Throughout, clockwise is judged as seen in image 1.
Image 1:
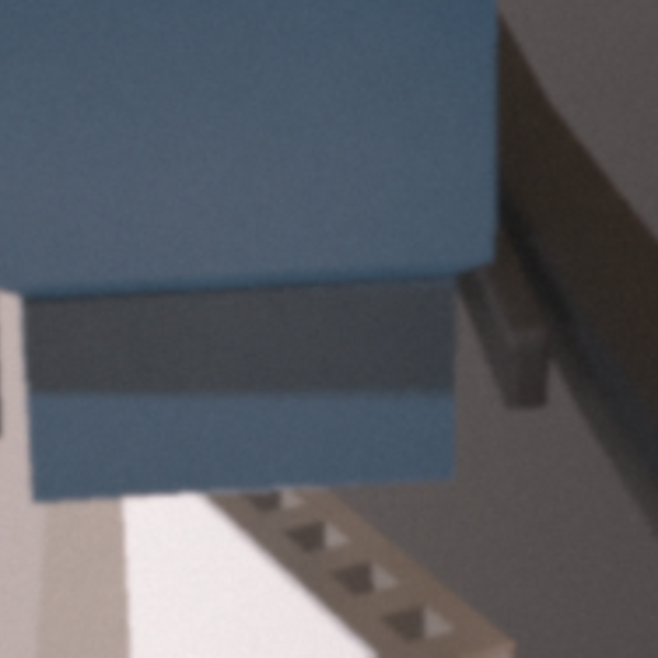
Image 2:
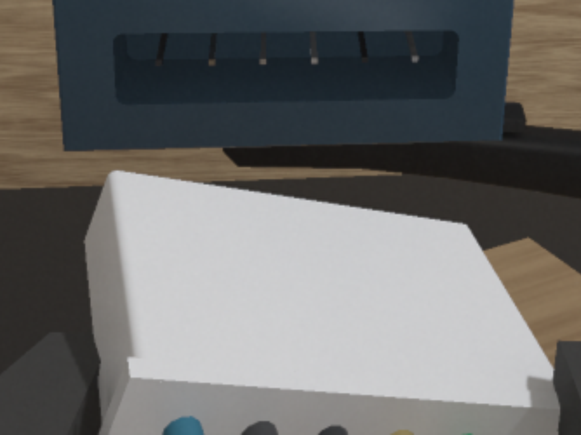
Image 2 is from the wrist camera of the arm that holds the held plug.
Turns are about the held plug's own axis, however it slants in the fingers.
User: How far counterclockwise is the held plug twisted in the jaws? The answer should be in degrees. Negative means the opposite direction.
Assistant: 19
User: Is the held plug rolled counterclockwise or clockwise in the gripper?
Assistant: counterclockwise
